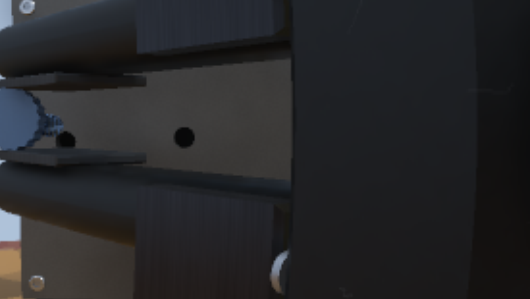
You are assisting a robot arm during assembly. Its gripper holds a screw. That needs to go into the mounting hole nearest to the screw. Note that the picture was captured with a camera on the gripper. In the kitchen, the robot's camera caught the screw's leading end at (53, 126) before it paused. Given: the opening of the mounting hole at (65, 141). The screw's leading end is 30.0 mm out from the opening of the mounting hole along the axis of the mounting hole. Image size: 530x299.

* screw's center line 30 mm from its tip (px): (18, 120)
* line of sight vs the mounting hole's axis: 11.3 deg
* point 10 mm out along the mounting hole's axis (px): (59, 142)
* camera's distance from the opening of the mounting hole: 22.3 cm
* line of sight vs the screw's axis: 15.9 deg
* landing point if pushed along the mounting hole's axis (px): (73, 125)
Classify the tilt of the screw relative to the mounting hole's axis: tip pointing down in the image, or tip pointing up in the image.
down
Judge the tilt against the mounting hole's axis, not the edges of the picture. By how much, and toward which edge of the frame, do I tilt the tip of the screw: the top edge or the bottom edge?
3.2° toward the top edge
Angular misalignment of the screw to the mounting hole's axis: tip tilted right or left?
right
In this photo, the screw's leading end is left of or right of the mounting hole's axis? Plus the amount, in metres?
right, 0.0025 m
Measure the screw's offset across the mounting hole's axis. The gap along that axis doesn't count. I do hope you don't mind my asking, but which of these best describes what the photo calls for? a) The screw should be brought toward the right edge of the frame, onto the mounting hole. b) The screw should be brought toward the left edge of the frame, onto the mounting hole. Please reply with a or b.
b
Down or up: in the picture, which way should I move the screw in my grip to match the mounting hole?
down
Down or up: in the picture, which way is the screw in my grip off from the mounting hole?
up
